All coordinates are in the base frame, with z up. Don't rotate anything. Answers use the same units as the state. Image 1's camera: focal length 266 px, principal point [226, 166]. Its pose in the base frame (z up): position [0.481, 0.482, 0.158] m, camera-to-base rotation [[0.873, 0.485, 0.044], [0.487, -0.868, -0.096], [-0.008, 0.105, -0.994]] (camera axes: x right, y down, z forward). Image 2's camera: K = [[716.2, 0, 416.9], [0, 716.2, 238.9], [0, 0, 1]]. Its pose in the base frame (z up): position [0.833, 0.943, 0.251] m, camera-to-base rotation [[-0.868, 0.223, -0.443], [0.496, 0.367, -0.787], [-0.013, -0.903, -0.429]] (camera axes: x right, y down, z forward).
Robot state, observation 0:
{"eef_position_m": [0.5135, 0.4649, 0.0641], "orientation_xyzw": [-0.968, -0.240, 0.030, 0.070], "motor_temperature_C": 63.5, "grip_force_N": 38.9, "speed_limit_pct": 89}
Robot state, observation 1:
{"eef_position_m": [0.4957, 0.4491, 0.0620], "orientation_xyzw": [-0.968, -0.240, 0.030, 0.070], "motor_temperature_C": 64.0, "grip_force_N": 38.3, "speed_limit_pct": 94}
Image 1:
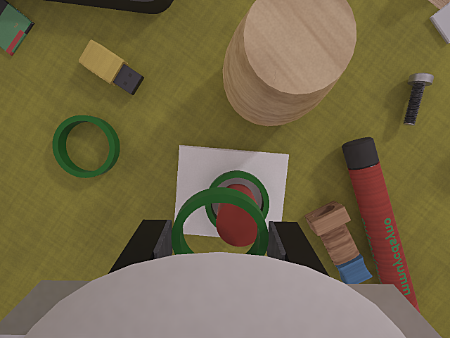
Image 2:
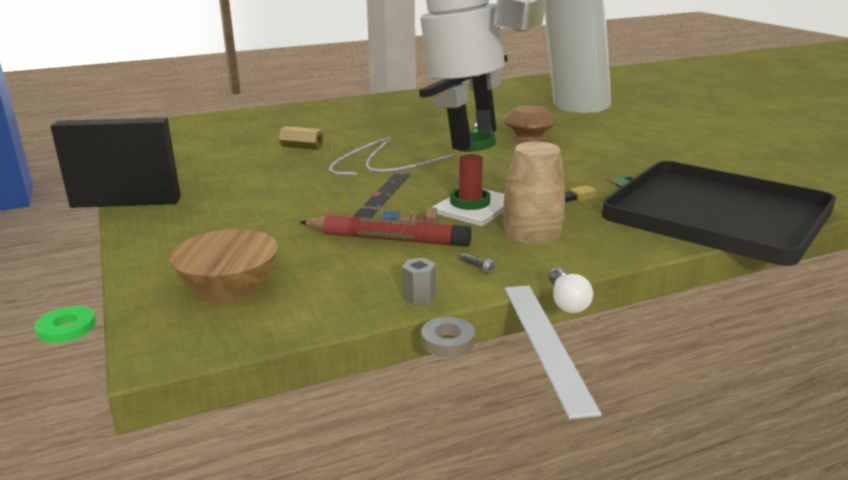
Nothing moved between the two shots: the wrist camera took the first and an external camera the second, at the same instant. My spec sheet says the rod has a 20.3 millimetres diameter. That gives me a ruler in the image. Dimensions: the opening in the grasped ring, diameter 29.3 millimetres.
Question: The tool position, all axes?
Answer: [0.4957, 0.4491, 0.0620]
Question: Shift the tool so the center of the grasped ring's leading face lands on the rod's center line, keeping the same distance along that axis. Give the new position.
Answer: [0.5029, 0.4527, 0.0620]
